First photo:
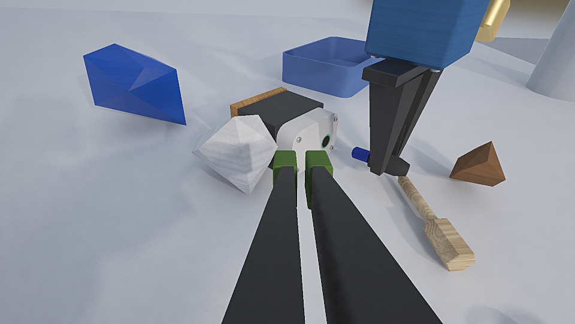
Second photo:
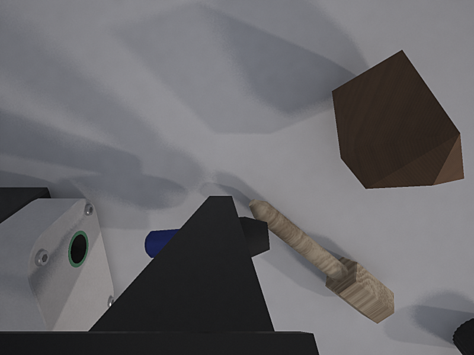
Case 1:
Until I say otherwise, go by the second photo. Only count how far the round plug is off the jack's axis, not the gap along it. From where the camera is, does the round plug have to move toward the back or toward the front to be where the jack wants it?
back
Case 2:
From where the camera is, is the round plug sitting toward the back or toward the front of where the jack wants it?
front
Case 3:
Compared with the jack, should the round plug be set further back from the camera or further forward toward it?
Further back
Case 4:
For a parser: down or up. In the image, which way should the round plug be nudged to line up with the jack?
down
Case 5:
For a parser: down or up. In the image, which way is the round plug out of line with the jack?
up
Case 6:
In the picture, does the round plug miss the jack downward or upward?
It misses upward in the picture.
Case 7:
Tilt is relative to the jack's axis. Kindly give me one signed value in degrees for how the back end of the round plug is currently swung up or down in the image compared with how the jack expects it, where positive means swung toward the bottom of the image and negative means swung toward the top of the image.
-4°
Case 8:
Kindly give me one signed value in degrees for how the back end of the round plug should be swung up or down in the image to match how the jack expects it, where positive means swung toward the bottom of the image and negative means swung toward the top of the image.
+4°
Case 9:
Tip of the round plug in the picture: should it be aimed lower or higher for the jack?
higher
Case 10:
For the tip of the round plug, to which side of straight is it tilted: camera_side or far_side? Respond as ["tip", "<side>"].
["tip", "far_side"]
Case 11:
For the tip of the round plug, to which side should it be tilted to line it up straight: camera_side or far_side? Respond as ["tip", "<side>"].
["tip", "camera_side"]
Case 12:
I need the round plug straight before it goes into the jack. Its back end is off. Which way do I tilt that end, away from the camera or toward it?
Away from the camera.
